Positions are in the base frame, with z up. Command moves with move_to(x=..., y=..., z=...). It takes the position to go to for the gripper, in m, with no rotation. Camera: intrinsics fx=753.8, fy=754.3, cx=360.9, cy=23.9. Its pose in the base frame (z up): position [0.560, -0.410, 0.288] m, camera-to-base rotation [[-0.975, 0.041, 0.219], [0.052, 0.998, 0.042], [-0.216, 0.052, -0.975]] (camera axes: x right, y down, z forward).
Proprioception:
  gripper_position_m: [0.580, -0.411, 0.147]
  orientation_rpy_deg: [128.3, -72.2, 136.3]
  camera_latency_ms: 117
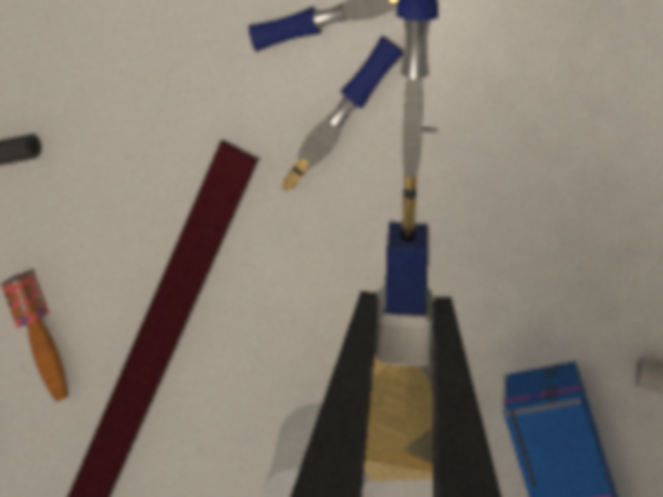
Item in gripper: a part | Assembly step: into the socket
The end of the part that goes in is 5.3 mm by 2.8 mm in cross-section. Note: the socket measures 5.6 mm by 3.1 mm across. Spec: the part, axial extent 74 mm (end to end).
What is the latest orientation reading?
[128.3, -72.2, 136.3]
